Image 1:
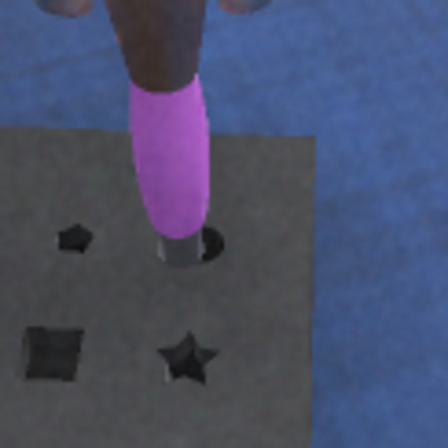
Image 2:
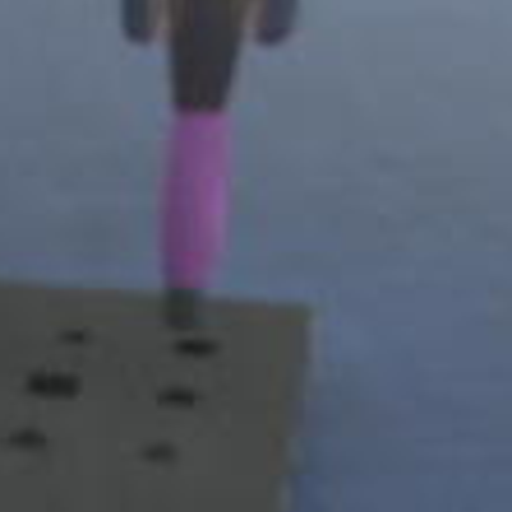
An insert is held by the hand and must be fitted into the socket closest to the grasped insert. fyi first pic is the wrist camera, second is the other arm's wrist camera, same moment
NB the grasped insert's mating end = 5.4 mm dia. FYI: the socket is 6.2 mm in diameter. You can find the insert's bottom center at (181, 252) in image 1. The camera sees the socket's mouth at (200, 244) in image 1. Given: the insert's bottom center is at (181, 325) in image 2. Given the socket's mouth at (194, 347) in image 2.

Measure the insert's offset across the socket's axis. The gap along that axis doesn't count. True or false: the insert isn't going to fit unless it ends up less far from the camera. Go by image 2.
False

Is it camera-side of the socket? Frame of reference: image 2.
Yes.

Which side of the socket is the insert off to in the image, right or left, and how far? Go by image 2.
Left, 2.0 mm

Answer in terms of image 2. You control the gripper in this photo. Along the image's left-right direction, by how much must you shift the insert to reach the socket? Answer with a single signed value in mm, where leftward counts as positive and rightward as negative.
-2.0 mm
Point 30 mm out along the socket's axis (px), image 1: (185, 67)
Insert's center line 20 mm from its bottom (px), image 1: (169, 133)
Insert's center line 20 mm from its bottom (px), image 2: (193, 175)
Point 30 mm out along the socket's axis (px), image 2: (213, 128)
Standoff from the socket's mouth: 5.1 mm
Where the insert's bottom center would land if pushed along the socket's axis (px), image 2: (178, 361)
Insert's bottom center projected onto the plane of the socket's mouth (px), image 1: (184, 276)
